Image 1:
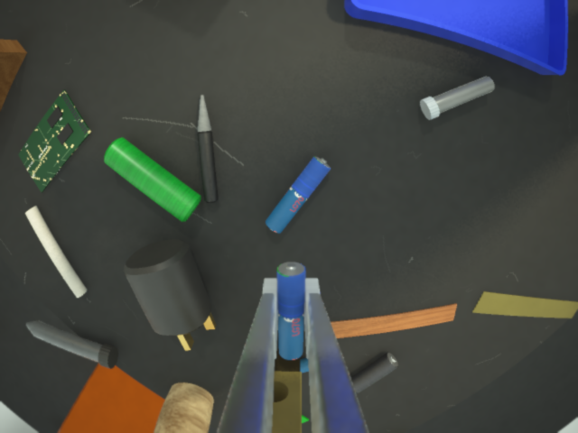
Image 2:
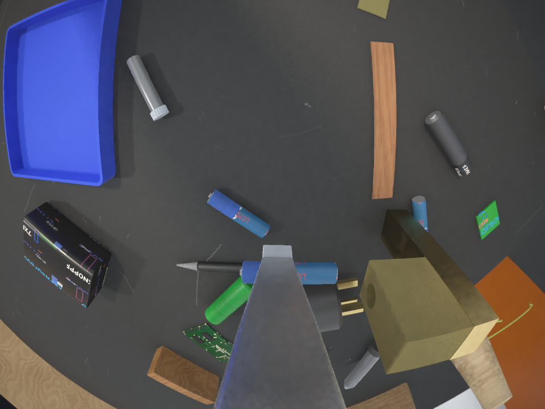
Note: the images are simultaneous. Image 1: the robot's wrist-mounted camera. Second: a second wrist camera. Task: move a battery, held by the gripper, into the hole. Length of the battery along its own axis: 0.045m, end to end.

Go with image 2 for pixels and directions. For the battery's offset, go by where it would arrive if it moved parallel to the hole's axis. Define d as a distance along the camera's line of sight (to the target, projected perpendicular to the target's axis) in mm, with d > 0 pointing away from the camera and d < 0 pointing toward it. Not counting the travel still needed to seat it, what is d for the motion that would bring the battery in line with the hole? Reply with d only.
-2.8

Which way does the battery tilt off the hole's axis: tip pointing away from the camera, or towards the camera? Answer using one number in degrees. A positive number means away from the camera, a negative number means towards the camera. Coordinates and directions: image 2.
0

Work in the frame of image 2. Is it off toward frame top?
Yes
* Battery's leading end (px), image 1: (290, 351)
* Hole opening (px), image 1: (274, 391)
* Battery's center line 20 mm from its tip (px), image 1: (291, 318)
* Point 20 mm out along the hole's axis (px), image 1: (273, 364)
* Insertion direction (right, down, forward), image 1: [0.00, 0.93, 0.37]
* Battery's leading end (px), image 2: (335, 273)
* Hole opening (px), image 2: (370, 296)
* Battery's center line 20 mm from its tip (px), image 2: (293, 273)
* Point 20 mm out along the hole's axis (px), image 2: (330, 298)
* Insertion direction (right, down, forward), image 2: [1.00, 0.02, 0.00]
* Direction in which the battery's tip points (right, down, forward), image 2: [1.00, 0.02, 0.00]
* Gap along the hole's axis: 16.9 mm
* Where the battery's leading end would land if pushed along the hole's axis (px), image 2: (368, 271)
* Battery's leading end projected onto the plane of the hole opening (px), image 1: (290, 375)
